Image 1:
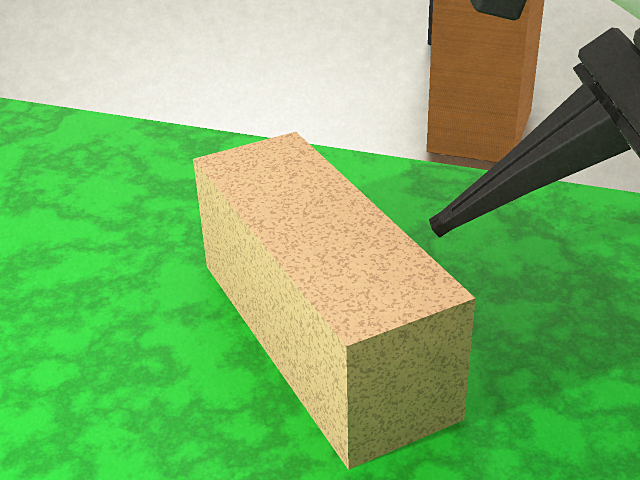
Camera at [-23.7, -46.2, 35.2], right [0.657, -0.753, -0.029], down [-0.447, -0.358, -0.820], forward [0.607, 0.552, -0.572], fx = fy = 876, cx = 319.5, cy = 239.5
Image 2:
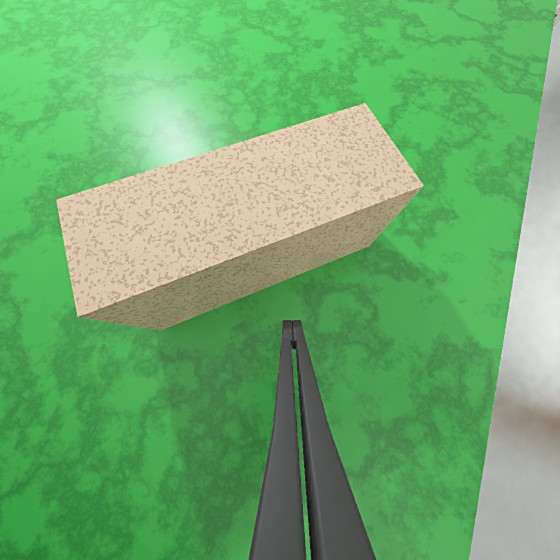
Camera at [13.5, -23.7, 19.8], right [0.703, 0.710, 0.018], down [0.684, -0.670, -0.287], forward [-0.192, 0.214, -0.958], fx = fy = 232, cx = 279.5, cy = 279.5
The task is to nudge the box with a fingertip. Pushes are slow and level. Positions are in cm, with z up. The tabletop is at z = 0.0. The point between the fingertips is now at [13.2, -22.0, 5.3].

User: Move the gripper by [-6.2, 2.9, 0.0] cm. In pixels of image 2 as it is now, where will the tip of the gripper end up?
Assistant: [256, 229]

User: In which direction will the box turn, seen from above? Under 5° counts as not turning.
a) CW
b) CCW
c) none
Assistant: c

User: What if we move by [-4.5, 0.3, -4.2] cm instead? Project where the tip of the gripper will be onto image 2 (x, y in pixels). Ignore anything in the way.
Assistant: [252, 288]

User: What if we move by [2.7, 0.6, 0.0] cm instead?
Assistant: [331, 350]

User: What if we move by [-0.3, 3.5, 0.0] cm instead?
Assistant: [325, 283]

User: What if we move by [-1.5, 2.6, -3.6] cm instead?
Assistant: [298, 292]

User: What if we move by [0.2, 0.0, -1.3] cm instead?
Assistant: [292, 328]

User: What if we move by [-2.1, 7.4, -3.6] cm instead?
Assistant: [332, 248]
